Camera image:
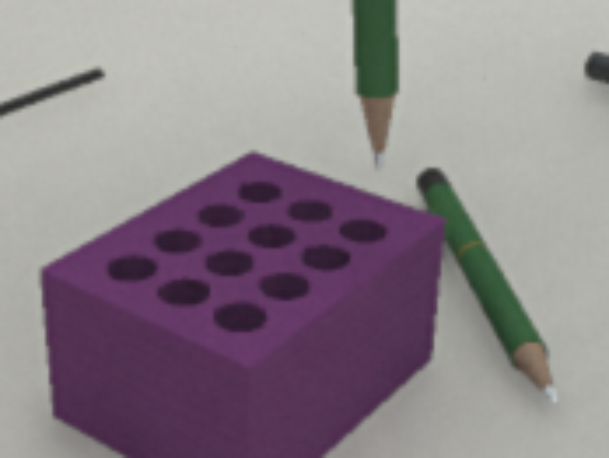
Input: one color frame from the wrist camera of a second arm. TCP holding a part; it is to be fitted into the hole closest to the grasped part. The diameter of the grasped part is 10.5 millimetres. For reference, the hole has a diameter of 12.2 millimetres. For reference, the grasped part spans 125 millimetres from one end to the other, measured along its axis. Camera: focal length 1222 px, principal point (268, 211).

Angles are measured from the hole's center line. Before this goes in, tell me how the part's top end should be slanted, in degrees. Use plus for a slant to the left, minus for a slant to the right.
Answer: -5°
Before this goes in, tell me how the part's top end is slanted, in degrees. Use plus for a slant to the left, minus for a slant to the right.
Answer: +5°
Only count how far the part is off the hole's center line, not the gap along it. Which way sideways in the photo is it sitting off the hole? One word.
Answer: right
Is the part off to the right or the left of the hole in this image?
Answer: The right
